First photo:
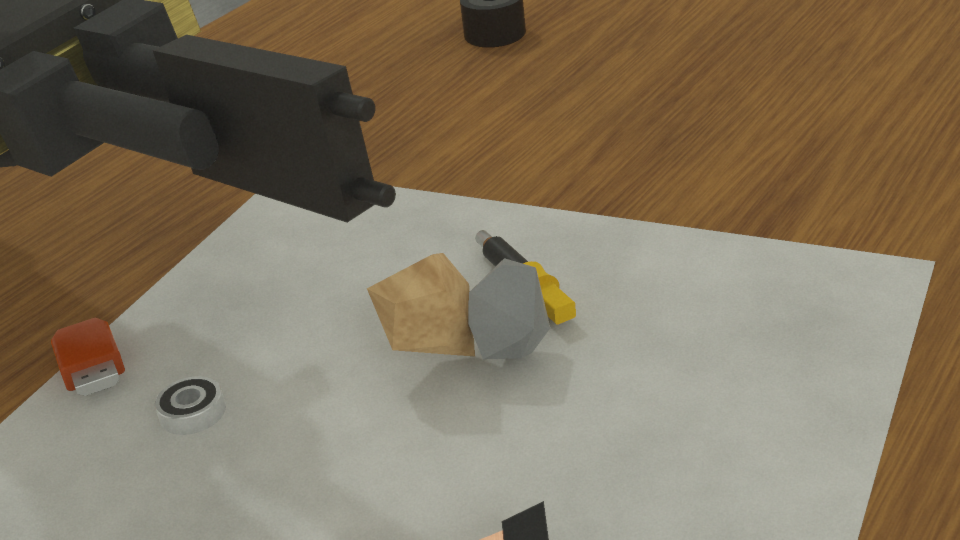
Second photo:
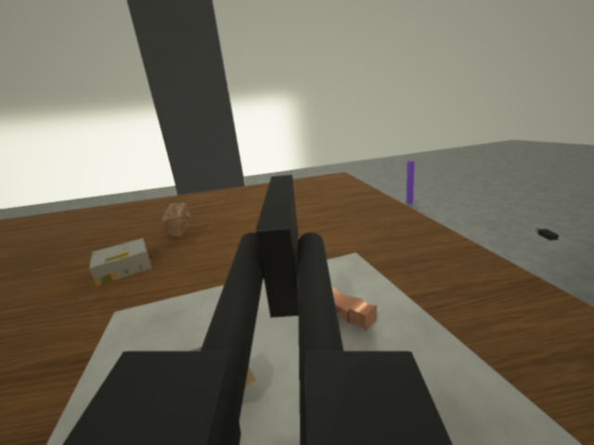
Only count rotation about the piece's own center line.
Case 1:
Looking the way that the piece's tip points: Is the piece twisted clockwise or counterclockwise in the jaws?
counterclockwise

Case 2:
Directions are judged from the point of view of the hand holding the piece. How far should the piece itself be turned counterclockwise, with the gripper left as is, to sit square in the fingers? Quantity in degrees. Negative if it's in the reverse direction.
-5
